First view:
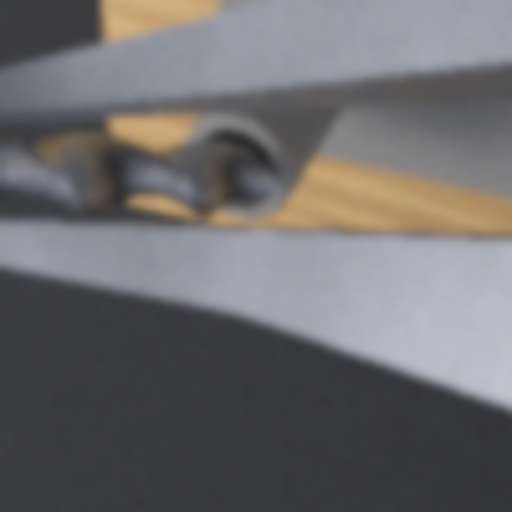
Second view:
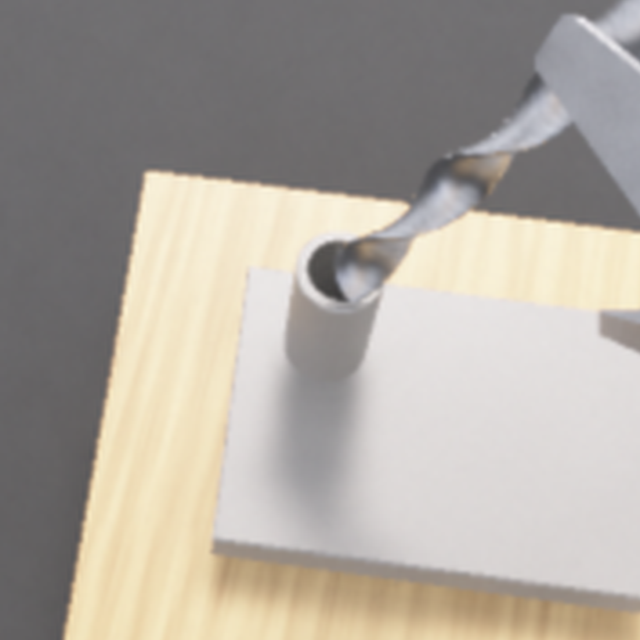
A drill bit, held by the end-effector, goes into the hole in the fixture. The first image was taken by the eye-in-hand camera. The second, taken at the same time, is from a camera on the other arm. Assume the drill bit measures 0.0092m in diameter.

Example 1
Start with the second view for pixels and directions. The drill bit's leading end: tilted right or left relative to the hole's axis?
Left
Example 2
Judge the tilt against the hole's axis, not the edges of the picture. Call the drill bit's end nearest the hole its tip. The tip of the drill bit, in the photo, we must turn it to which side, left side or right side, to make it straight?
right
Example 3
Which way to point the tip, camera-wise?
Away from the camera.
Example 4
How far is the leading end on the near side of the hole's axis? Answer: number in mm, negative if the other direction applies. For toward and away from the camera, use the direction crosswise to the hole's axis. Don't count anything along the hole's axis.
3.1
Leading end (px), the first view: [251, 182]
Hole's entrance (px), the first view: [236, 169]
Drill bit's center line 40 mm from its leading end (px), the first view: [56, 175]
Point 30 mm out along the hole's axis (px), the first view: [140, 308]
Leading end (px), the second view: [346, 279]
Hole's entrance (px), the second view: [341, 270]
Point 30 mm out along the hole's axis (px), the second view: [361, 178]
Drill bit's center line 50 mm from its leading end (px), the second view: [556, 96]
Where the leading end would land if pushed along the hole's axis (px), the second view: [344, 288]
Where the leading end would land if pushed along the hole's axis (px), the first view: [260, 168]
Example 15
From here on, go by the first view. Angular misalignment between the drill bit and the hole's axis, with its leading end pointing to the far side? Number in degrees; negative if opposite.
21
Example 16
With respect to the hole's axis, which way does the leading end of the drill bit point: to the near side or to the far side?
Far side
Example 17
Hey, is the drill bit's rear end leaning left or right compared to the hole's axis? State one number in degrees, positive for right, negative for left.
-26
